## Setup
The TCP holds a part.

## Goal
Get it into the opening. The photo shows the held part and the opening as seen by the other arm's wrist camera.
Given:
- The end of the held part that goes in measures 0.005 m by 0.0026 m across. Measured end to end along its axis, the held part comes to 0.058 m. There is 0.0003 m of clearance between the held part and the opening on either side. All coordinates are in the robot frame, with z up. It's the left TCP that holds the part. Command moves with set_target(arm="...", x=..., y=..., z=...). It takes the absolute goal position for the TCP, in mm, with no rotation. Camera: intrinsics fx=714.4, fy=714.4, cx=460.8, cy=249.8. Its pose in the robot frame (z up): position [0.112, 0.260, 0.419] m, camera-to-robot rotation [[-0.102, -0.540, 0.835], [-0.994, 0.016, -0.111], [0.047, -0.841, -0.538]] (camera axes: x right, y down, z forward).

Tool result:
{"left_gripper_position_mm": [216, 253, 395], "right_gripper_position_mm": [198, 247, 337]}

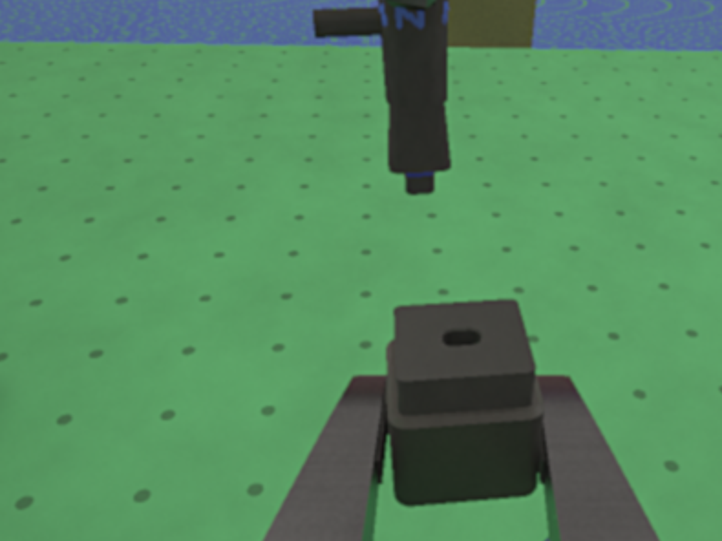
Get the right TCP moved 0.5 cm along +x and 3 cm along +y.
set_target(arm="right", x=203, y=277, z=337)
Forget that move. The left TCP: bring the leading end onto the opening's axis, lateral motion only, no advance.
set_target(arm="left", x=189, y=249, z=395)
